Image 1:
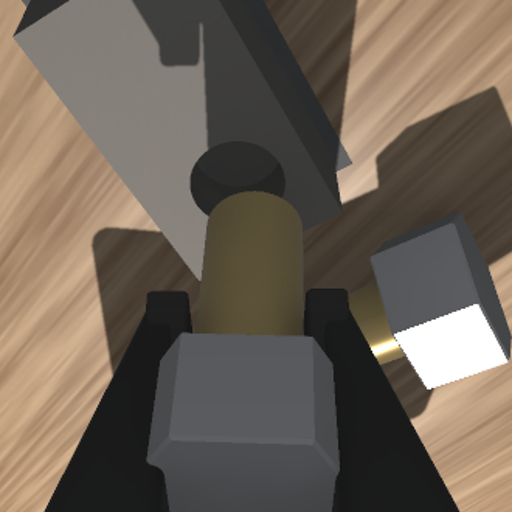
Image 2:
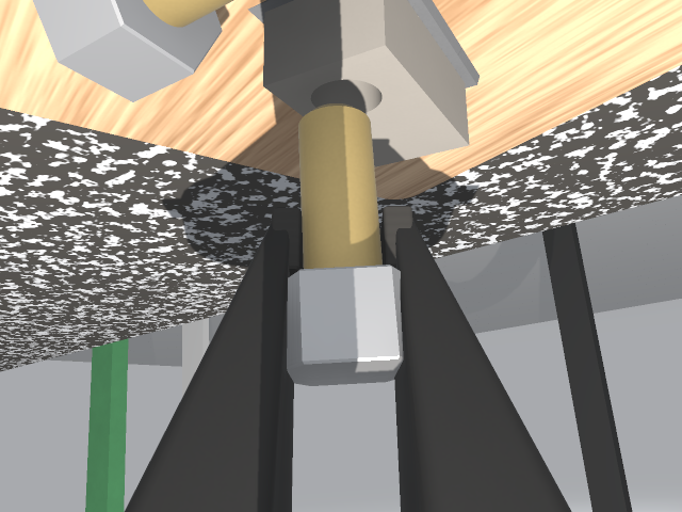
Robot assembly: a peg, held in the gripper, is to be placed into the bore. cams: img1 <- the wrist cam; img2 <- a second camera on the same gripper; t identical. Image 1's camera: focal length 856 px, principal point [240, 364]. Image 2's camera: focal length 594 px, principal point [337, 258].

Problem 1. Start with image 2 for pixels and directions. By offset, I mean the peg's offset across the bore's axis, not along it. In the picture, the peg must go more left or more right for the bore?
More right

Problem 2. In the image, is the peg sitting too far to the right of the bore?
No

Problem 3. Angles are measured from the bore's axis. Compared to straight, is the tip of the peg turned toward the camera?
No

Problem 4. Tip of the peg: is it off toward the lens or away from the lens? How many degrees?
Away from the lens, 5°

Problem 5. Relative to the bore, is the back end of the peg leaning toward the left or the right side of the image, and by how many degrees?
Toward the right side, 3 degrees

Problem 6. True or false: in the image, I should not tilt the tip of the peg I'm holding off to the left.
True

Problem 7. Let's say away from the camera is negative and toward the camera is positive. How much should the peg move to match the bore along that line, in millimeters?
-3.5 mm

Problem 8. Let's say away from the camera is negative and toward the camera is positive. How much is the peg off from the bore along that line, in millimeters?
+3.5 mm
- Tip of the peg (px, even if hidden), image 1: [254, 223]
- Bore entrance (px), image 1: [237, 184]
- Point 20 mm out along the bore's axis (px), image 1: [237, 249]
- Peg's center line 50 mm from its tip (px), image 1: [244, 454]
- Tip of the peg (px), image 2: [334, 119]
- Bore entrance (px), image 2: [346, 98]
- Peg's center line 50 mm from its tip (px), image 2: [347, 331]
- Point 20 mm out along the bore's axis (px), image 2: [347, 176]
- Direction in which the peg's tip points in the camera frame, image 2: [-0.05, -0.94, 0.34]
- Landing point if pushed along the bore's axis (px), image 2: [333, 91]
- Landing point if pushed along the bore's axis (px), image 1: [254, 201]
